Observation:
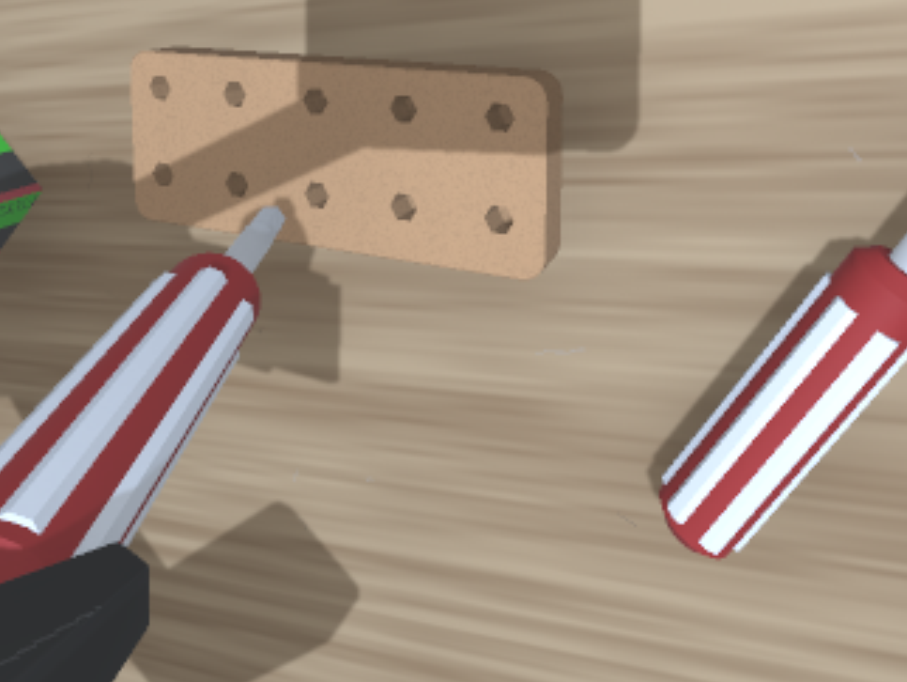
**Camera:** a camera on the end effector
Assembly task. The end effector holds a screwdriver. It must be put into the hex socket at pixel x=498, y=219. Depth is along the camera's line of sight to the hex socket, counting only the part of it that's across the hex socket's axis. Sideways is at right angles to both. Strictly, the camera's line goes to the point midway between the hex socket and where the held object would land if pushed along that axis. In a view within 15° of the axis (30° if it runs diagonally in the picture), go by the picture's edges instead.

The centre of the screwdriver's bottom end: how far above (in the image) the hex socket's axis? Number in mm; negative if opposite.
25
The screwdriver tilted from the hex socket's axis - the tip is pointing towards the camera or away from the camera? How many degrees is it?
16 degrees away
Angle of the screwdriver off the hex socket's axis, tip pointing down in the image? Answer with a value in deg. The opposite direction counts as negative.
-14
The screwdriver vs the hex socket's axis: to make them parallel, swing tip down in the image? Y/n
Yes
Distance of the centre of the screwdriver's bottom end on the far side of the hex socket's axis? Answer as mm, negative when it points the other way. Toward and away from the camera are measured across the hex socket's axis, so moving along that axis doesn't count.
41
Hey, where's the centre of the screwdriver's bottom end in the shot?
(271, 218)
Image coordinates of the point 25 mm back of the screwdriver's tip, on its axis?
(234, 268)
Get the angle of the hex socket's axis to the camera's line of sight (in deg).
28
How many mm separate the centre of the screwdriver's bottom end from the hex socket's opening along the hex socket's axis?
12 mm
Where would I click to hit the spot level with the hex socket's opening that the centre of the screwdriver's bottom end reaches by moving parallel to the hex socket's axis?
(304, 203)
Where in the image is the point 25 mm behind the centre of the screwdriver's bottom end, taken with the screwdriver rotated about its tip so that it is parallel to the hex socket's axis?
(189, 258)
